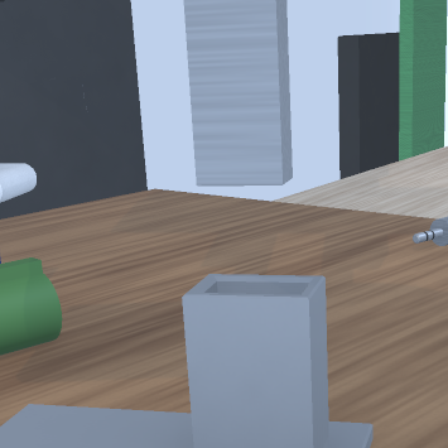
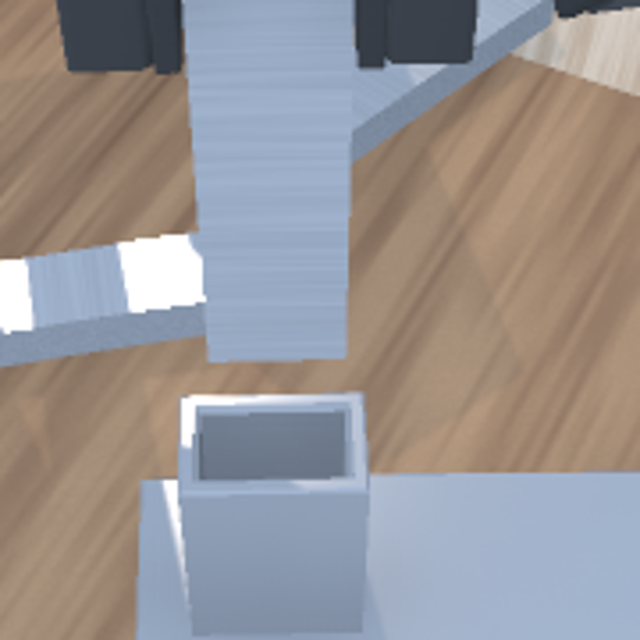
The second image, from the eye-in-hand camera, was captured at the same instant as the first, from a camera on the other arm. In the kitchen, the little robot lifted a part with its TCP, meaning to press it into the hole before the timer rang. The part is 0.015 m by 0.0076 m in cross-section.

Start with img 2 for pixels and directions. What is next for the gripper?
It's lined up and straight, so push it straight in.
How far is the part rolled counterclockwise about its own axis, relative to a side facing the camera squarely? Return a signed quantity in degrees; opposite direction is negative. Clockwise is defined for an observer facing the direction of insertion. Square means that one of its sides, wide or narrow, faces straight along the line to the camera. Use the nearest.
0
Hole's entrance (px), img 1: (255, 284)
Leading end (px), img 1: (245, 182)
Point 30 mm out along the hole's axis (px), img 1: (246, 110)
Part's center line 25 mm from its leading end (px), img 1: (237, 26)
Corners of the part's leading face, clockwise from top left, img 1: (196, 186), (209, 179), (292, 178), (282, 185)
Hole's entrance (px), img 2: (272, 441)
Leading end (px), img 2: (276, 335)
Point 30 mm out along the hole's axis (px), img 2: (267, 266)
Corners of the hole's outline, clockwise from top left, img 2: (199, 410), (344, 407), (347, 473), (199, 476)
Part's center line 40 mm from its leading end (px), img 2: (269, 54)
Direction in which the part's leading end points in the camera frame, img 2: [0.02, 0.48, 0.88]
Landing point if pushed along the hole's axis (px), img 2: (278, 437)
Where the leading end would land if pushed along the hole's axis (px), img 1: (250, 285)
